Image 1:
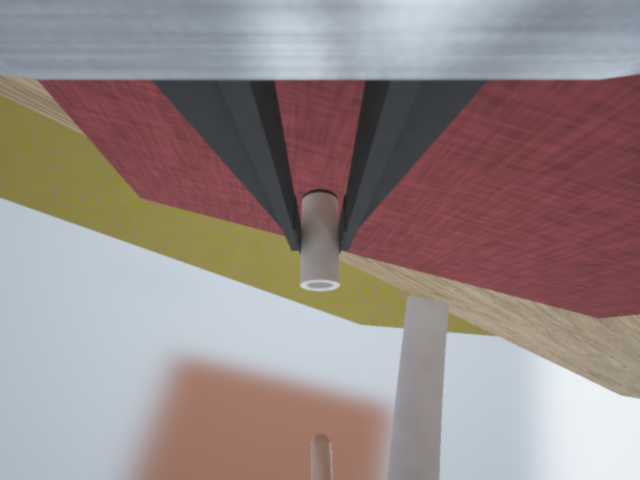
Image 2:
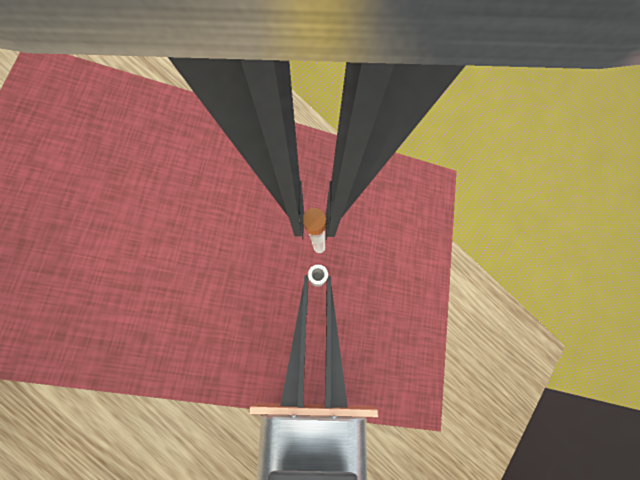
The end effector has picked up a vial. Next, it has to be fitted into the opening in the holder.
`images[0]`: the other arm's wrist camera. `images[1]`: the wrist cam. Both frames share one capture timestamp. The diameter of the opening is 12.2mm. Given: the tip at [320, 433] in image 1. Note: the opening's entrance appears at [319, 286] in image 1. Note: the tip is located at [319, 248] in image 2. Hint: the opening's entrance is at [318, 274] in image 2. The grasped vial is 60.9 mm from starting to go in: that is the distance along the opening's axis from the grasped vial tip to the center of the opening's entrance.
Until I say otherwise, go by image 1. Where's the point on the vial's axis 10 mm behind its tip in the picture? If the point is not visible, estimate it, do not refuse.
[321, 461]

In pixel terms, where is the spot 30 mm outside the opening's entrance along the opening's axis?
[319, 354]

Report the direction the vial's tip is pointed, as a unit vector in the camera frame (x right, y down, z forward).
[-0.04, -0.91, 0.42]

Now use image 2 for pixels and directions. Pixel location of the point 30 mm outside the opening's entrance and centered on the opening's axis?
[318, 271]

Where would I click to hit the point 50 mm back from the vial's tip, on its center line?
[317, 236]

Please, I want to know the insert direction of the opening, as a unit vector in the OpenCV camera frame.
[-0.02, 0.19, 0.98]

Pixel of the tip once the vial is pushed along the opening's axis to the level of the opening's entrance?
[318, 258]

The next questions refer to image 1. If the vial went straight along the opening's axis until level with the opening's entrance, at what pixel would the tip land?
[320, 293]

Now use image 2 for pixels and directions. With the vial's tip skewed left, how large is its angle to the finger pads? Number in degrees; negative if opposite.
-3

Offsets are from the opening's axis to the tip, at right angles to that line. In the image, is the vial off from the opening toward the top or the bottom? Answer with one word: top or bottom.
top

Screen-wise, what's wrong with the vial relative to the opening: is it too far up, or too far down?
It's too far up on the screen.

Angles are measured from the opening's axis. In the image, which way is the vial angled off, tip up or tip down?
Tip up
